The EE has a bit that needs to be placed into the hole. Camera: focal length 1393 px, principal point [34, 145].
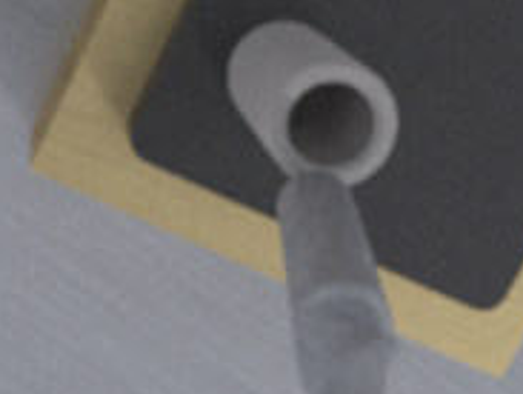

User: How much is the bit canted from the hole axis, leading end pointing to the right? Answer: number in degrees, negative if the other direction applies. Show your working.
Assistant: Leading end at [315, 205]
30 mm back along its center line: [337, 305]
If it were straight, that would be at [389, 307]
The difference has a component of 51.3 px to the left
At about 12.95 px/mm, that's 51.3 / 12.95 = 4.0 mm
Its tail end leans asin(4.0 / 30) = 8° that way, so its leading end points to the right
Final answer: +8
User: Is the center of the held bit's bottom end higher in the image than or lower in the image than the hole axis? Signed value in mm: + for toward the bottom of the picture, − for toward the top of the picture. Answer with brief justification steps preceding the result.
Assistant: Leading end at [315, 205], hole at [332, 125]
Gap along the axis ≈ 0.5 mm
Pushed straight in, it lands at [314, 203]
Its miss has a component of 78.2 px toward the bottom of the picture
Scale that way ≈ 9.93 px/mm
Offset = 78.2 / 9.93 = 7.9 mm
Final answer: +7.9
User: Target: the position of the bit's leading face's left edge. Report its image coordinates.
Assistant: [284, 204]
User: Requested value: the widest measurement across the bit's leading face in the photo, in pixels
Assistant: 61
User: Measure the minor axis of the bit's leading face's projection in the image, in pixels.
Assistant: 58
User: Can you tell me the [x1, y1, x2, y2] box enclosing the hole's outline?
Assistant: [288, 82, 376, 168]
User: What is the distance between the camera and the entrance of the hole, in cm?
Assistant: 13.9 cm
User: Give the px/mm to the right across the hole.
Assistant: 10.3
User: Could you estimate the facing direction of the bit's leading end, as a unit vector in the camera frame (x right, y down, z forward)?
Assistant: [0.14, -0.22, 0.97]
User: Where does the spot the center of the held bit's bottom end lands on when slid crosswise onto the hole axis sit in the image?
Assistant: [333, 126]
